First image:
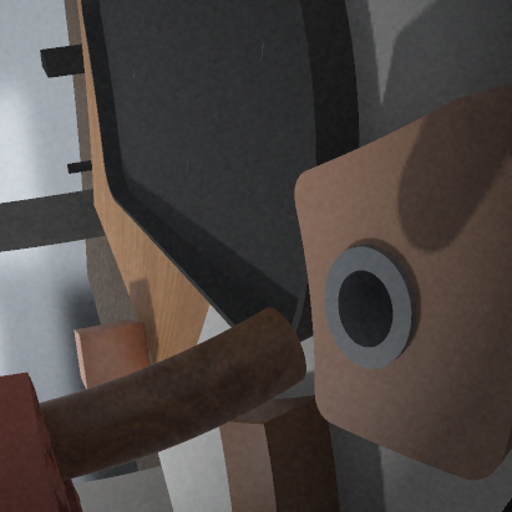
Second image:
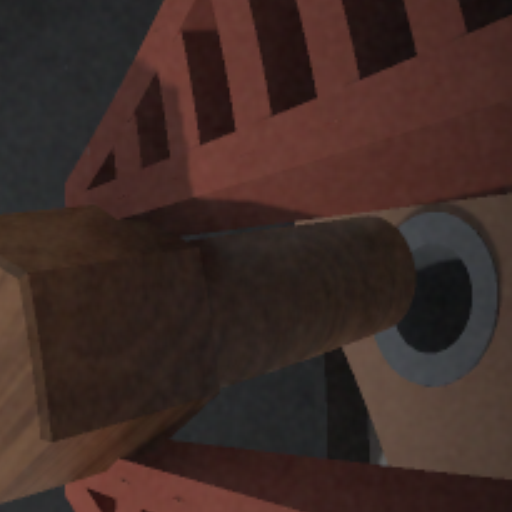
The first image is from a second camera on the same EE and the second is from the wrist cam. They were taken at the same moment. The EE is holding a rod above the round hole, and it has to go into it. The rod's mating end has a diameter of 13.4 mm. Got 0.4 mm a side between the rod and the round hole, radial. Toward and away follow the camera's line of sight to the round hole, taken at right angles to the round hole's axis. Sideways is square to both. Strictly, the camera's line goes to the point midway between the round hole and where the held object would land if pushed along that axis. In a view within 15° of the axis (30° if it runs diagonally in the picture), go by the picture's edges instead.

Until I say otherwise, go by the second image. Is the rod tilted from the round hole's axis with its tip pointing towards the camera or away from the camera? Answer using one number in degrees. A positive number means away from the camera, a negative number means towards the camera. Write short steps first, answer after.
Tip at [371, 273]
50 mm back along its center line: [104, 336]
If it were straight, that would be at [91, 183]
The difference has a component of 34.8 px towards the camera
At about 7.61 px/mm, that's 34.8 / 7.61 = 4.6 mm
Its tail end leans asin(4.6 / 50) = 5° that way, so its tip points away from the camera
Final answer: 5
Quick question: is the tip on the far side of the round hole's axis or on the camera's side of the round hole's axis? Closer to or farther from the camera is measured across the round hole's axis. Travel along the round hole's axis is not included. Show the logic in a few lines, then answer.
The second image: tip at [371, 273], round hole at [431, 298]
The first image: tip at [283, 344], round hole at [363, 309]
Let g be the gap along the axis, d the offset away from the second image's camera, and s the offset downward in the second image
s ≈ -0.1 mm
In the second image it looks 8.6 mm out along the axis: 0.43 g + 0.9 d = 8.6
In the first image it looks 13.4 mm out along the axis: 0.72 g + 0.15 d + 0.67 s = 13.4
Solving: g = 18.6 mm, d = 0.7 mm
Final answer: Far side
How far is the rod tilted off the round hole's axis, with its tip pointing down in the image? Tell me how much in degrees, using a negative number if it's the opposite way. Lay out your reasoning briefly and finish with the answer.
Tip at [371, 273]
50 mm back along its center line: [104, 336]
If it were straight, that would be at [91, 183]
The difference has a component of 141.2 px down in the image
At about 12.29 px/mm, that's 141.2 / 12.29 = 11.5 mm
Its tail end leans asin(11.5 / 50) = 13° that way, so its tip points up in the image
Final answer: -13
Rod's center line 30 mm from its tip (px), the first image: [98, 428]
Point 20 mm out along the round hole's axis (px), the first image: [276, 353]
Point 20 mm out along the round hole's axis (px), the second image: [371, 274]
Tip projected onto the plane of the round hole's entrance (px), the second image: [426, 295]
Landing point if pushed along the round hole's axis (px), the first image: [361, 305]
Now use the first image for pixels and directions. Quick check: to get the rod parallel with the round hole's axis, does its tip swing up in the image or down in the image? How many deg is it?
Down, 8°
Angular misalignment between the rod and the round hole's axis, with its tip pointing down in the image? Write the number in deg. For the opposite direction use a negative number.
-8
